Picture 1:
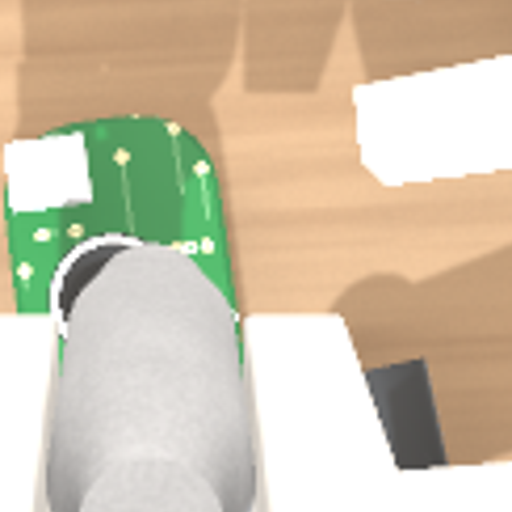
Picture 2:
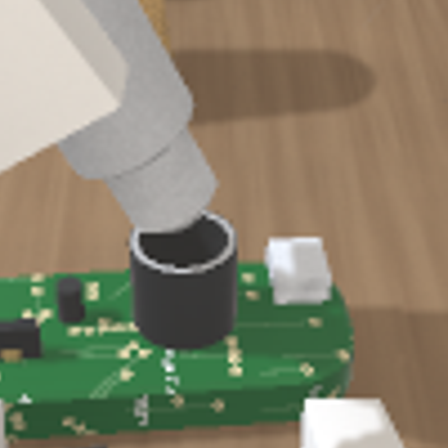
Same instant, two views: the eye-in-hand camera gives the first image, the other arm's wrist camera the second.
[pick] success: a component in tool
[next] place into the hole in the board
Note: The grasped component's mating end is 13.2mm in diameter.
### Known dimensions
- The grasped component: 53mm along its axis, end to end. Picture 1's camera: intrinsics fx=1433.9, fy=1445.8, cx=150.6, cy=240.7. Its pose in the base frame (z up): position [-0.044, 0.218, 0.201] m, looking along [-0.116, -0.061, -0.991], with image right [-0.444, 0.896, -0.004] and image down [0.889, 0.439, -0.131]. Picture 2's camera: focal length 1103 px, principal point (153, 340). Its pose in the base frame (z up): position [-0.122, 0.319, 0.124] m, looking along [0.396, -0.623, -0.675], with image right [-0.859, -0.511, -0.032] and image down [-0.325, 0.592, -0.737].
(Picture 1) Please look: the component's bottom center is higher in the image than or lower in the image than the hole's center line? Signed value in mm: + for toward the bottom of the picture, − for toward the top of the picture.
0.0
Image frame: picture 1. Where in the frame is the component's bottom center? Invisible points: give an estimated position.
(151, 291)
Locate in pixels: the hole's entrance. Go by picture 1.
(113, 298)
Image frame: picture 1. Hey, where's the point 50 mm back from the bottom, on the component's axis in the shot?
(151, 503)
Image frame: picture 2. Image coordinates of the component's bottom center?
(180, 210)
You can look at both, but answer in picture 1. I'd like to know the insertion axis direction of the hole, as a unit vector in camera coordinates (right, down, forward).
[0.00, 0.13, 0.99]
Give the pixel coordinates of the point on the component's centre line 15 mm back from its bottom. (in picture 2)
(128, 126)
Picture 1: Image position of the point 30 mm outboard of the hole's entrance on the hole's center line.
(105, 271)
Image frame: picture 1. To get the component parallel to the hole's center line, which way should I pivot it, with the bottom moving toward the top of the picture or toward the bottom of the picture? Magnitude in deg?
down, 26°
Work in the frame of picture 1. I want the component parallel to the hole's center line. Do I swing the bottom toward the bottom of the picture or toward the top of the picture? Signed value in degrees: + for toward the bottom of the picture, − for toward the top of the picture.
+26
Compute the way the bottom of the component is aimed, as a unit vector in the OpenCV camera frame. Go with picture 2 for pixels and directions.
[0.47, 0.67, 0.57]
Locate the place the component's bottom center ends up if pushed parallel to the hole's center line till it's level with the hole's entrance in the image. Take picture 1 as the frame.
(151, 298)
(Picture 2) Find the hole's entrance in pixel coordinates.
(183, 239)
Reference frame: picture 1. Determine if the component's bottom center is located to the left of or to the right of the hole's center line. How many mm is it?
right, 4.6 mm
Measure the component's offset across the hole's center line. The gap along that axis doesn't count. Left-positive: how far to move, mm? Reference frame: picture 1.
4.6 mm
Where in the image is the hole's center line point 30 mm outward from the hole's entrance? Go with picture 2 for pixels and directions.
(180, 54)
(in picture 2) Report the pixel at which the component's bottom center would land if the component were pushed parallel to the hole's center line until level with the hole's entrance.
(181, 259)
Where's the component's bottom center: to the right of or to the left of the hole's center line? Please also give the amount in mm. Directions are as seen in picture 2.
left, 0.3 mm
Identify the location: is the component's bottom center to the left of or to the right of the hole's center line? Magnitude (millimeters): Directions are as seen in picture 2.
left, 0.3 mm
